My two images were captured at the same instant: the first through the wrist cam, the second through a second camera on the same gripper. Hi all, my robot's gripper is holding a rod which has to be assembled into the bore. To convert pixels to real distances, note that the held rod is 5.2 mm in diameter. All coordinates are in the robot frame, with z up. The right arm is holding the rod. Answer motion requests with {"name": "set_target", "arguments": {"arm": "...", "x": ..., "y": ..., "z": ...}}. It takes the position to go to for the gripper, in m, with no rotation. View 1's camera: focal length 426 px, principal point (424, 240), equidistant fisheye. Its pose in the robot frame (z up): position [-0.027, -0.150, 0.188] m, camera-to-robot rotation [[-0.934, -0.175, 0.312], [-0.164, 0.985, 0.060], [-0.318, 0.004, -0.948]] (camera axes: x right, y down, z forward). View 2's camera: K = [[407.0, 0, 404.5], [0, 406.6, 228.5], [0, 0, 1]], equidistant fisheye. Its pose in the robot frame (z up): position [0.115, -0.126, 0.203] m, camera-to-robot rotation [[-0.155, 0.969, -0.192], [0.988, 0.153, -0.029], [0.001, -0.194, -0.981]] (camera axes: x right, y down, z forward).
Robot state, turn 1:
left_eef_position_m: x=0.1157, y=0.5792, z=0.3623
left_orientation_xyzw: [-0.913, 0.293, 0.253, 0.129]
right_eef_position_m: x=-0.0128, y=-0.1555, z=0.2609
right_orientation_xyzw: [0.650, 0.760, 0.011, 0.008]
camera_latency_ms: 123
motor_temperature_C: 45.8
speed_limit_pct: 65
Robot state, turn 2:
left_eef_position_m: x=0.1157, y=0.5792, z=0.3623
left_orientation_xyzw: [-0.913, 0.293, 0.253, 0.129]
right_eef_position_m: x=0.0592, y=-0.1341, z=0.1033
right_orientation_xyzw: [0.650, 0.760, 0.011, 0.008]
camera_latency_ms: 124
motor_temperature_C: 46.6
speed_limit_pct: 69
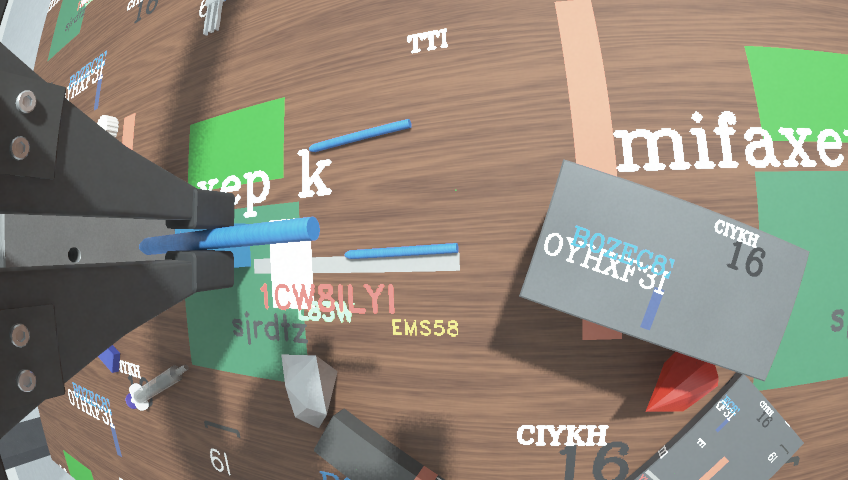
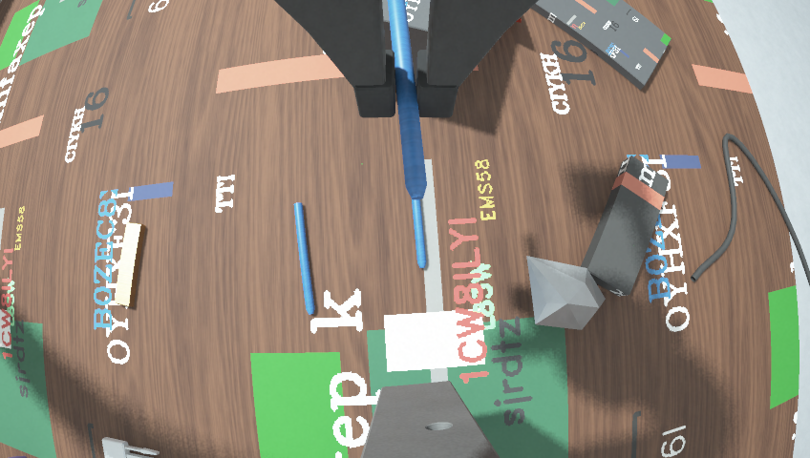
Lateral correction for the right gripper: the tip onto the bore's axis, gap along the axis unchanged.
{"name": "set_target", "arguments": {"arm": "right", "x": 0.0592, "y": -0.1341, "z": 0.1035}}
